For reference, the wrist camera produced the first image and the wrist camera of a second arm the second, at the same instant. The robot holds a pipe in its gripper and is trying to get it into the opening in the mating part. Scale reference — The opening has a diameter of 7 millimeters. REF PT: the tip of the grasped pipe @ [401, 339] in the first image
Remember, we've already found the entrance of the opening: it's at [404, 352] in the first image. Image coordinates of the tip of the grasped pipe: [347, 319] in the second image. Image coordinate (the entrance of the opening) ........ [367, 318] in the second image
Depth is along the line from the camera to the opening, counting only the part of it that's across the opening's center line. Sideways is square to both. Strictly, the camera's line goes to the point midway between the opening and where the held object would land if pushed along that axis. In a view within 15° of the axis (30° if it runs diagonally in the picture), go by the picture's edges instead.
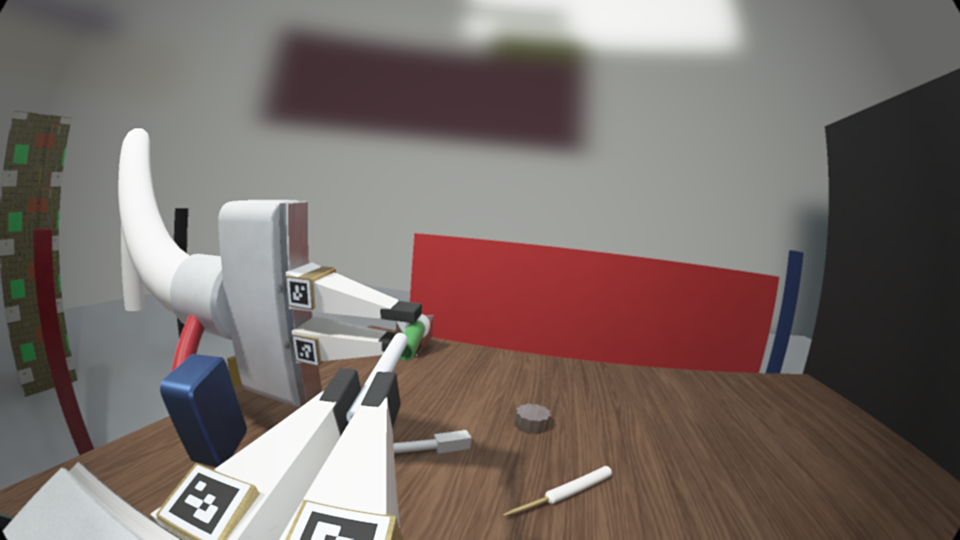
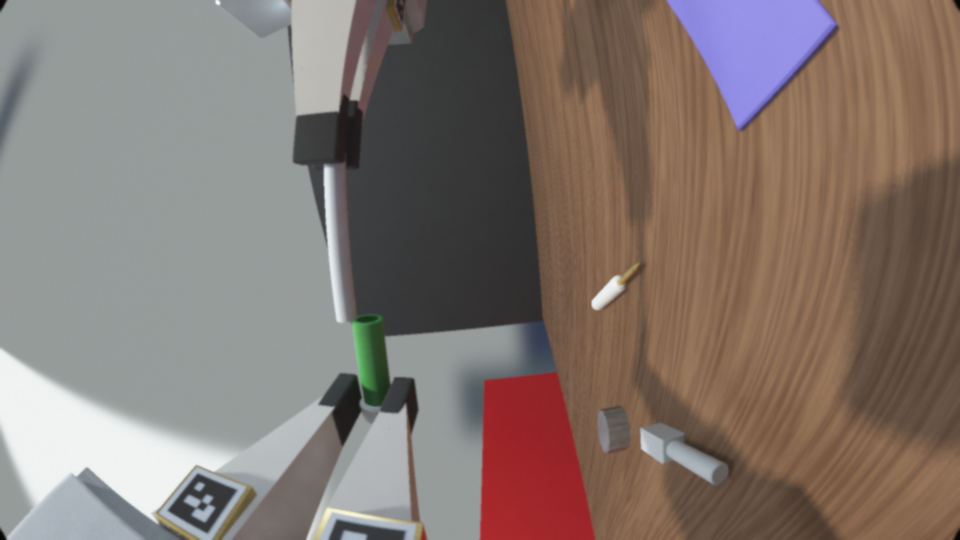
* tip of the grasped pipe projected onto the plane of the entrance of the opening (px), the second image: [347, 319]
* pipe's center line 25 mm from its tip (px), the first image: [386, 365]
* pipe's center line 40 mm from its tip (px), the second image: [335, 181]
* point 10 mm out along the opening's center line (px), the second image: [364, 285]
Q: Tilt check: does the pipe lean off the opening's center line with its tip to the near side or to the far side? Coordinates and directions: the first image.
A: far side
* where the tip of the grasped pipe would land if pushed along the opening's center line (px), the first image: [401, 339]
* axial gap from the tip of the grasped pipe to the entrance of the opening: 0.2 mm
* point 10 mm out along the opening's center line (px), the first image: [398, 362]
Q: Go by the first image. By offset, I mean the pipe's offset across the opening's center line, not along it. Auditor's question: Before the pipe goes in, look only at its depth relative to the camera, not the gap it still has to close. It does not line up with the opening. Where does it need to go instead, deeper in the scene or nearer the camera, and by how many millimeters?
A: Deeper in the scene, 4.8 mm
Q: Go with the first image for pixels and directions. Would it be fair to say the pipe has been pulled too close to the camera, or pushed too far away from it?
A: pulled
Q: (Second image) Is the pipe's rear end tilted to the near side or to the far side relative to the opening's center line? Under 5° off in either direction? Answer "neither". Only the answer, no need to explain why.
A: neither
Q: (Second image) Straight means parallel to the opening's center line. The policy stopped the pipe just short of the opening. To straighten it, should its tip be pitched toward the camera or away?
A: Its tip should be pitched away from the camera.
